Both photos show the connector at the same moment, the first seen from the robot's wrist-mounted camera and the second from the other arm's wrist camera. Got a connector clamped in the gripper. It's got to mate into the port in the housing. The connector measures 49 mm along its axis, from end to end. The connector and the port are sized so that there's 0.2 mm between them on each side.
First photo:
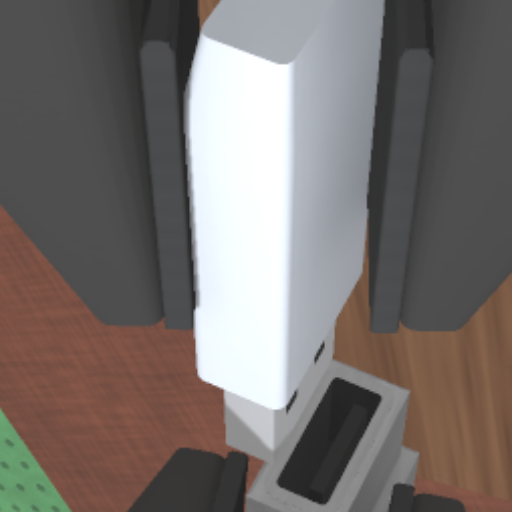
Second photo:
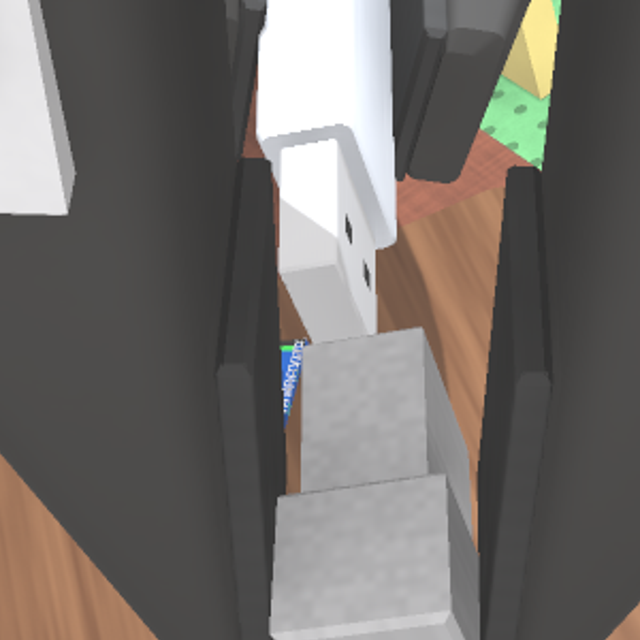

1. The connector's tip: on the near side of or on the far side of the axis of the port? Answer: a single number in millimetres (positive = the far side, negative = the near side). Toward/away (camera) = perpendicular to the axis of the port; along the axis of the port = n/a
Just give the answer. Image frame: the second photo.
-0.8
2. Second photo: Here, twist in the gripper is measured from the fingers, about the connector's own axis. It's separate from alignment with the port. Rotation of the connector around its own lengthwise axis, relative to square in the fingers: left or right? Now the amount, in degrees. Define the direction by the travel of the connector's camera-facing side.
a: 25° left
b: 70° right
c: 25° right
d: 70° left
a
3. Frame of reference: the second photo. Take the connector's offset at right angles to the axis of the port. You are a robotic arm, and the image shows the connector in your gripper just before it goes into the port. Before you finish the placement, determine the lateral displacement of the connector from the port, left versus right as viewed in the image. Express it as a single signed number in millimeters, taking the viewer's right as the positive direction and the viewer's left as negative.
-4.4 mm
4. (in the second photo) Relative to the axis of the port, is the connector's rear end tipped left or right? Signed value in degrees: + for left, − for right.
0
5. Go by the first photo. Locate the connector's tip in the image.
(280, 399)
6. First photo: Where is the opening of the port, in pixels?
(330, 439)
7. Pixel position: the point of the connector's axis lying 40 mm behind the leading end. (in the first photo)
(286, 82)
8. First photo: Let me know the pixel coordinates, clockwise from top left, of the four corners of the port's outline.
(334, 375), (383, 396), (325, 507), (274, 484)
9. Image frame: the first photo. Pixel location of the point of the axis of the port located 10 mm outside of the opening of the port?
(334, 381)
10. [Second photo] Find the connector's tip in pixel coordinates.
(329, 316)
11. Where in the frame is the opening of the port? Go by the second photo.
(389, 397)
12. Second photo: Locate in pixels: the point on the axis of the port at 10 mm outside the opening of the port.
(387, 290)
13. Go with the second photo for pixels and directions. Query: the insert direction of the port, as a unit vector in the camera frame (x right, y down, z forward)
[0.03, 0.89, -0.46]
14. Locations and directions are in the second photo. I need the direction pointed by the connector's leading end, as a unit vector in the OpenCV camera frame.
[0.03, 0.89, -0.46]
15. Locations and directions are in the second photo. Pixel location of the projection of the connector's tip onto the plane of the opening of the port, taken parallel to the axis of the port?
(329, 391)
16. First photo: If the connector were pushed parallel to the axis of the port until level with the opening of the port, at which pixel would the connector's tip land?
(279, 438)
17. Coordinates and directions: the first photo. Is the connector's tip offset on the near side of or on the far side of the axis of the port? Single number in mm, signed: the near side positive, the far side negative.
0.1
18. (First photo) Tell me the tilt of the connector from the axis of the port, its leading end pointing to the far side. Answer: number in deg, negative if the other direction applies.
0
